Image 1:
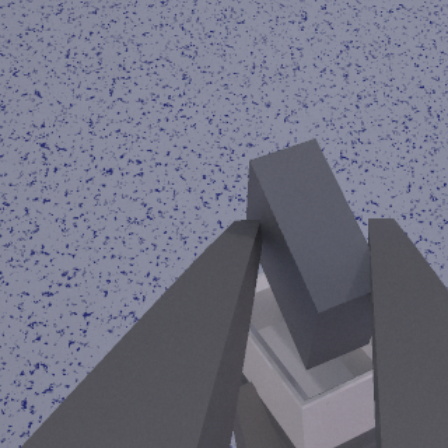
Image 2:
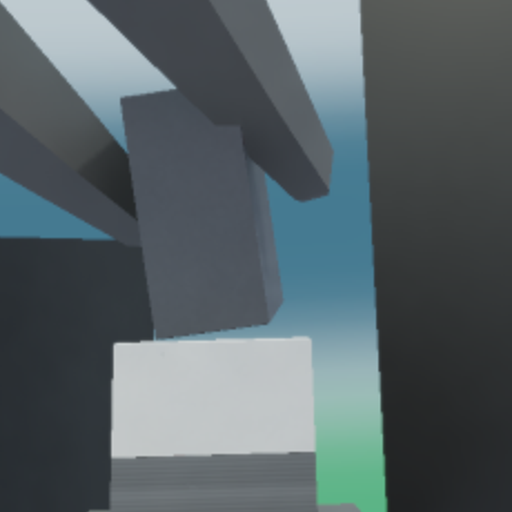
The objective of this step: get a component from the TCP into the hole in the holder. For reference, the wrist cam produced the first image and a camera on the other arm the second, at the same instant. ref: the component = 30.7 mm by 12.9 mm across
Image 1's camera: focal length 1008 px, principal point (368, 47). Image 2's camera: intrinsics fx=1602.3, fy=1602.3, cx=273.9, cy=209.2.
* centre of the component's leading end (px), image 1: (305, 285)
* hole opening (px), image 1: (302, 324)
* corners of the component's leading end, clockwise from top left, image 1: (245, 229), (304, 208), (368, 344), (306, 370)
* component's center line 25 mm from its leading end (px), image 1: (315, 227)
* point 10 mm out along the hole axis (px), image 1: (299, 284)
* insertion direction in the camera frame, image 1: [0.03, 0.90, 0.43]
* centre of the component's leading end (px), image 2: (224, 319)
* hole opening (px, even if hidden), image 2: (220, 402)
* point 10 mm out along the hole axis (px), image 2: (219, 325)
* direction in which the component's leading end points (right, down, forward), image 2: [0.15, 0.99, 0.02]
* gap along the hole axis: 10.2 mm
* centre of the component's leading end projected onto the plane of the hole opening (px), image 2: (225, 399)
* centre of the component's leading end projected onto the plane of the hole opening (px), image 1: (308, 326)
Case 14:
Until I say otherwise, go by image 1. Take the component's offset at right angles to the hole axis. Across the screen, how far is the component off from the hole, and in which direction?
1.2 mm to the right
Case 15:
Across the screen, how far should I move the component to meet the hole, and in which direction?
1.2 mm to the left
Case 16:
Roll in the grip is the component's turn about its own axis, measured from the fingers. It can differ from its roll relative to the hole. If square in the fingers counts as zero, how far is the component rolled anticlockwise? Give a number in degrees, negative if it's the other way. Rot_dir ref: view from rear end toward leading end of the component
24
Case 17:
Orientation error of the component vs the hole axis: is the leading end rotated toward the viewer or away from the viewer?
away
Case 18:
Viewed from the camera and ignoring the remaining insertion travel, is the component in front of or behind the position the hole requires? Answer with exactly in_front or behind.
in_front
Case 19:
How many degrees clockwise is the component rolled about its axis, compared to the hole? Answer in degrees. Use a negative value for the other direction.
5
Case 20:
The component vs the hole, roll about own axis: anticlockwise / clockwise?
clockwise
